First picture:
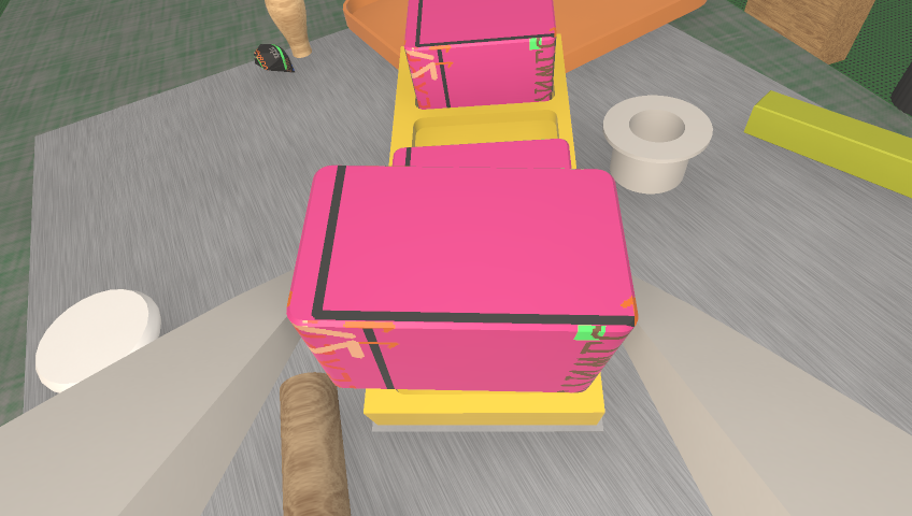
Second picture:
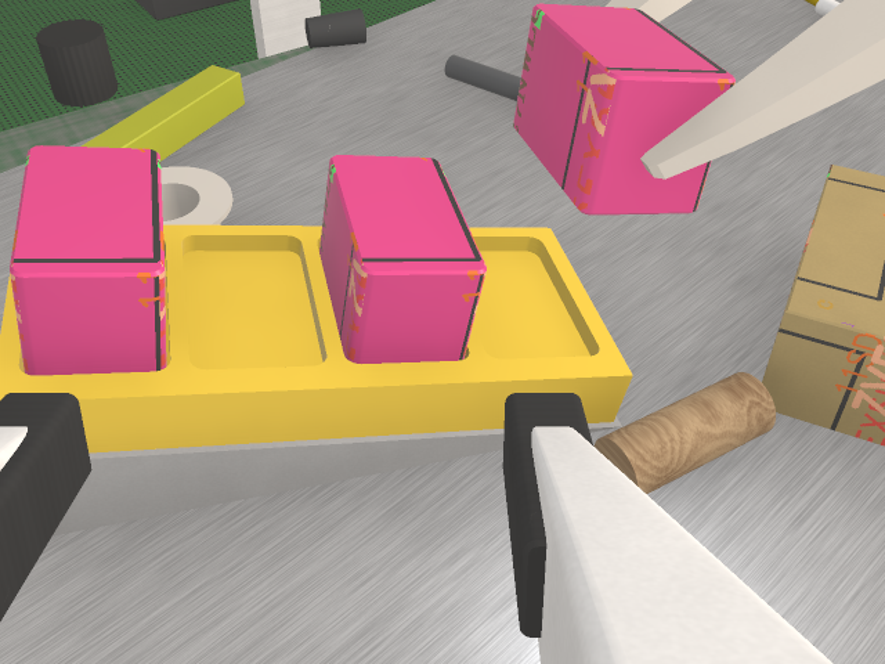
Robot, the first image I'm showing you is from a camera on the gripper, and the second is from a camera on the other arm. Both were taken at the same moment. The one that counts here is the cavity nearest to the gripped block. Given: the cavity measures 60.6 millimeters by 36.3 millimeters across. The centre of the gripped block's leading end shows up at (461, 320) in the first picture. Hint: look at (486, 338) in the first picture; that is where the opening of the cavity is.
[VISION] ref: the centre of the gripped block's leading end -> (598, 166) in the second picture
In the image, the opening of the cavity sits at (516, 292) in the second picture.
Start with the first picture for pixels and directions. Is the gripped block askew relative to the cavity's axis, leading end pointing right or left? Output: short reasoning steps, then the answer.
Leading end at (461, 320)
30 mm back along its center line: (462, 256)
If it were straight, that would be at (445, 261)
The difference has a component of 17.5 px right
At about 5.29 px/mm, that's 17.5 / 5.29 = 3.3 mm
Its back end leans asin(3.3 / 30) = 6° that way, so its leading end points left
Answer: left

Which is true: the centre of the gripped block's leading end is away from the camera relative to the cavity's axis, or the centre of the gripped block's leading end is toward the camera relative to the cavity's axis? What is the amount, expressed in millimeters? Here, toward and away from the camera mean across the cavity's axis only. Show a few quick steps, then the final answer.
The first picture: leading end at (461, 320), cavity at (486, 338)
The second picture: leading end at (598, 166), cavity at (516, 292)
Let g be the gap along the axis, d the offset away from the first picture's camera, and s the offset to the right in the first picture
s ≈ -5.7 mm
In the first picture it looks 5.3 mm out along the axis: 0.34 g + 0.94 d + 0.05 s = 5.3
In the second picture it looks 40.4 mm out along the axis: 0.81 g - 0.36 d + 0.46 s = 40.4
Solving: g = 48.0 mm, d = -11.4 mm
Answer: toward, 11.4 mm
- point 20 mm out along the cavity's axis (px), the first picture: (482, 316)
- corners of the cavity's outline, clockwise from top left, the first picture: (400, 291), (574, 286), (585, 393), (392, 394)
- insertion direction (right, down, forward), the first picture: [0.11, 0.48, 0.87]
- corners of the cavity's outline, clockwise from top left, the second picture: (438, 236), (539, 236), (603, 355), (488, 359)
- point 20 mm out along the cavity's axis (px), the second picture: (531, 240)
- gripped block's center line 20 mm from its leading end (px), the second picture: (614, 99)
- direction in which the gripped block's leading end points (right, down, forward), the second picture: [-0.12, 0.82, 0.56]
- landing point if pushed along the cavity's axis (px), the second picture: (556, 298)
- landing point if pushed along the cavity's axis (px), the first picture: (476, 375)
